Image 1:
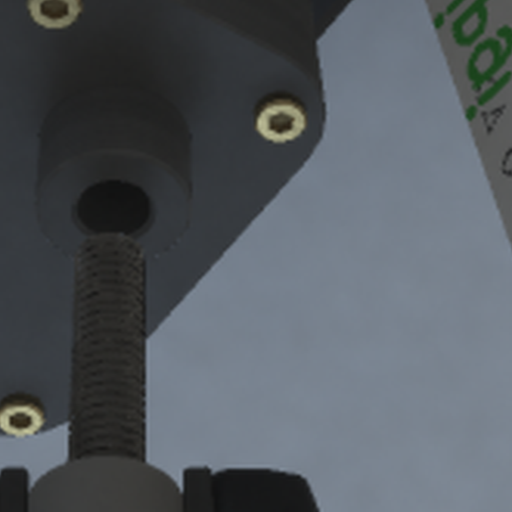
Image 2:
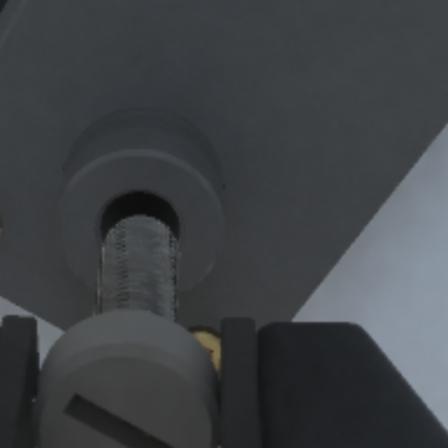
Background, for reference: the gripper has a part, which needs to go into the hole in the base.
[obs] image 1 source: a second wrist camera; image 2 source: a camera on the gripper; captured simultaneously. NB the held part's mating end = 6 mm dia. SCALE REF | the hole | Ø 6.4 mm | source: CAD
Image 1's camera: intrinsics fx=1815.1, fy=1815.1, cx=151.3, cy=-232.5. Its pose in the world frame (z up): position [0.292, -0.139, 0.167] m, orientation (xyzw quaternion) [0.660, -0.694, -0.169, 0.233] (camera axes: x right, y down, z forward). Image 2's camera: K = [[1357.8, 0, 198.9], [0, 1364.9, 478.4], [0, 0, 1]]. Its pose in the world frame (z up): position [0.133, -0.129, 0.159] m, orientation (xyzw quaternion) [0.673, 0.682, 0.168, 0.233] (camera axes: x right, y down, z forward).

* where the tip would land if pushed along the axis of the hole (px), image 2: x=142, y=224
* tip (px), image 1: x=110, y=255
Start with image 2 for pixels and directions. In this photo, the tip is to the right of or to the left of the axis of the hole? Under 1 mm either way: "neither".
neither
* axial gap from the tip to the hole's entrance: 4.5 mm
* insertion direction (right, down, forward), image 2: [0.00, -0.60, 0.80]
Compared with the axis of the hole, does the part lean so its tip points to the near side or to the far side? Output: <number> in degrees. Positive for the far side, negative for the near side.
5
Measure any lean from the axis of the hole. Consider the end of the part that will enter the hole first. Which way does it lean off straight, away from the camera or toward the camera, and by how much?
Away from the camera, 5°
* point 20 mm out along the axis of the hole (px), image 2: x=130, y=364
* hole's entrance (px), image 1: x=113, y=212
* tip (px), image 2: x=141, y=250
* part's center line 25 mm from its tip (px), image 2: x=127, y=408
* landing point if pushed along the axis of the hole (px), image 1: x=111, y=217
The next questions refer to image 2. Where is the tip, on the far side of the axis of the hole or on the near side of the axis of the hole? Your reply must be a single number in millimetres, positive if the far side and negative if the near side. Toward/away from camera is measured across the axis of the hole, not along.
-0.6
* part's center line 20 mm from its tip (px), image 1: x=106, y=466
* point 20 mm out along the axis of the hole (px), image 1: x=110, y=398
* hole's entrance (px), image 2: x=140, y=231
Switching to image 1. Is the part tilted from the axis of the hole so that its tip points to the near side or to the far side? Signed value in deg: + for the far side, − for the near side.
-5
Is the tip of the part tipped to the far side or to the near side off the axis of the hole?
near side
